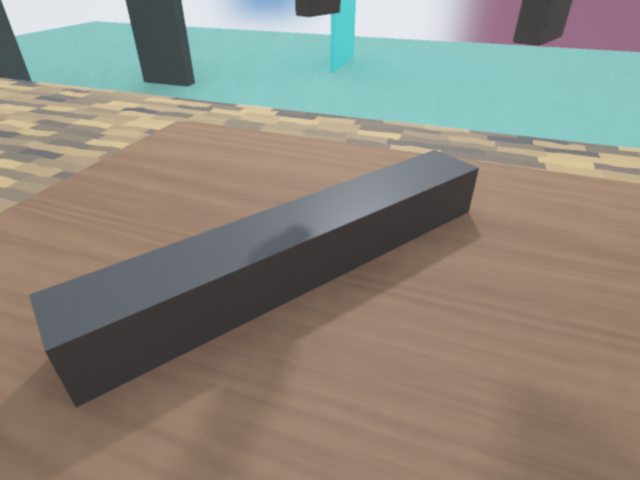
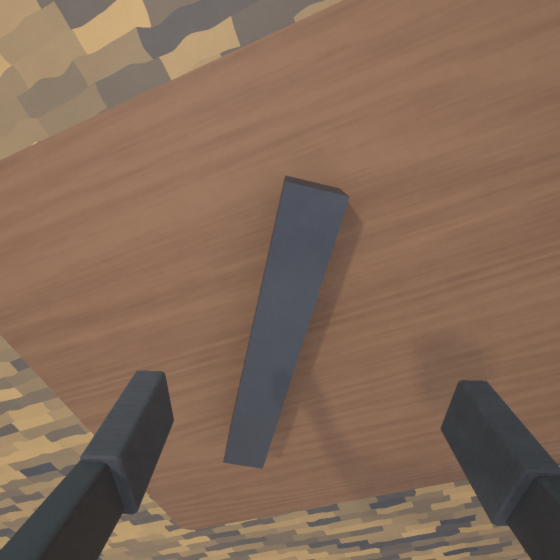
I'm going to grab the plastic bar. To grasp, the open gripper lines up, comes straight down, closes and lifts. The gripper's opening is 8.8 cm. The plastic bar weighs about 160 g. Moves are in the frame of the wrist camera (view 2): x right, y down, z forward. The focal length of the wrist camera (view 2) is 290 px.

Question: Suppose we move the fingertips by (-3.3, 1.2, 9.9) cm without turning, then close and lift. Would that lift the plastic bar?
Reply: Yes.

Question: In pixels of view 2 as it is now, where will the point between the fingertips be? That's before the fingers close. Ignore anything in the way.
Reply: (243, 356)

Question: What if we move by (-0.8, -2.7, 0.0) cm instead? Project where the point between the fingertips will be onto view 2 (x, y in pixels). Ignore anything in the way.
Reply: (283, 315)

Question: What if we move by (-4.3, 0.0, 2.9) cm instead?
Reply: (198, 372)

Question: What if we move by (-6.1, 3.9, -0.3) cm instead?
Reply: (111, 532)

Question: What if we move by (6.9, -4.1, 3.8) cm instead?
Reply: (455, 273)

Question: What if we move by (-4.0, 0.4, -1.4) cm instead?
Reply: (164, 438)

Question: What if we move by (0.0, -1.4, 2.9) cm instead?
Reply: (301, 339)

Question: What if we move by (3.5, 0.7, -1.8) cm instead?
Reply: (452, 460)
